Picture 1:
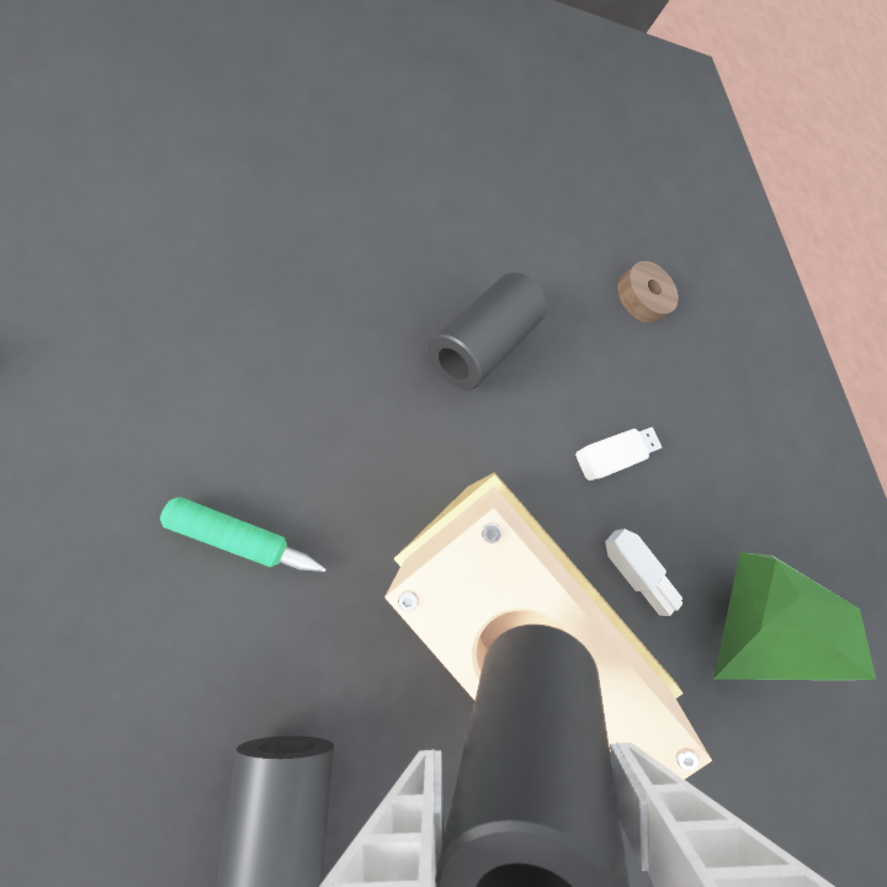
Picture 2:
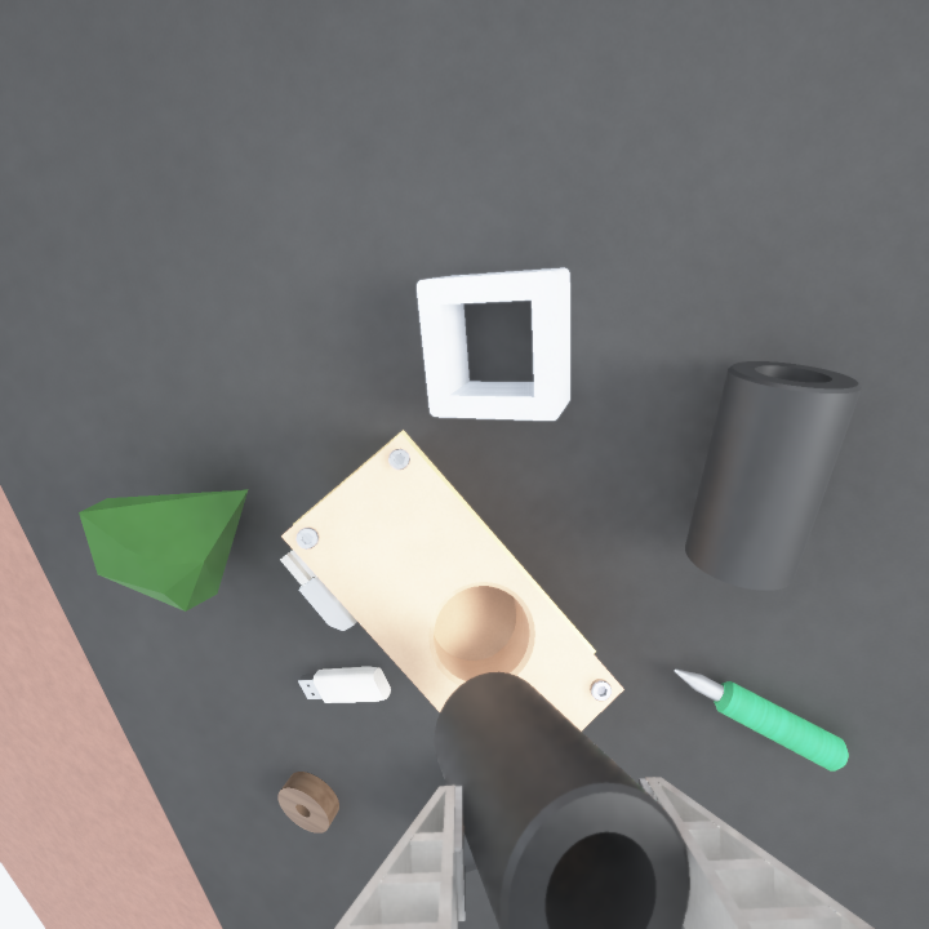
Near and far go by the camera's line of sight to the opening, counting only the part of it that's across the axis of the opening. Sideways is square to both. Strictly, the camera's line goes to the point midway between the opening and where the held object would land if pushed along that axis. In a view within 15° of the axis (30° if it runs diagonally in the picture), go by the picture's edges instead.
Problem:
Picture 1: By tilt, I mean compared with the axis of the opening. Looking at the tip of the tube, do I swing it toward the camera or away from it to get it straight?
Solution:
Away
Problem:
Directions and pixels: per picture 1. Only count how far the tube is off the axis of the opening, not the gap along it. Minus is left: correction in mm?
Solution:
-3.9 mm
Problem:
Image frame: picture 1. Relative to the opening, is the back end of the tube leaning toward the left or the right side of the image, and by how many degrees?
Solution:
Toward the left side, 7.0 degrees
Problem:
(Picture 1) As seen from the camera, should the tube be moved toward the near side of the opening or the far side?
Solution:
far
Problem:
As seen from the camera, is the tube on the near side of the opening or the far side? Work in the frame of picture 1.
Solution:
near
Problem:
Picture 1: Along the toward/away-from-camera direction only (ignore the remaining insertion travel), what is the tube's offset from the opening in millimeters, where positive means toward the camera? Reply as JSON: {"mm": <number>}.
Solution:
{"mm": 12.8}
